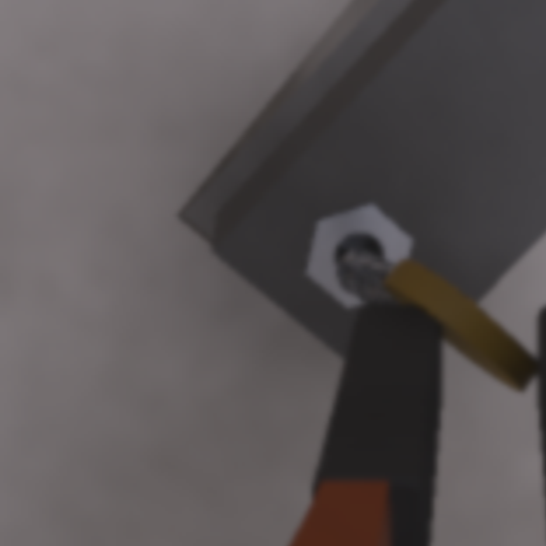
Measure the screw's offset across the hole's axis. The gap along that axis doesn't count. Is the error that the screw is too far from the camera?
No

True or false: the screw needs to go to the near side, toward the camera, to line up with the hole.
False

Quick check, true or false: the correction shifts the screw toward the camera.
False

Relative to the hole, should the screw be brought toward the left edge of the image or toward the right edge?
It should be brought toward the right edge.

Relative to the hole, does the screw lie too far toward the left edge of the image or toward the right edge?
It lies too far toward the left edge.

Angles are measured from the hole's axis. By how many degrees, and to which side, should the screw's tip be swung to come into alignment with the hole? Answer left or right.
21 degrees, right
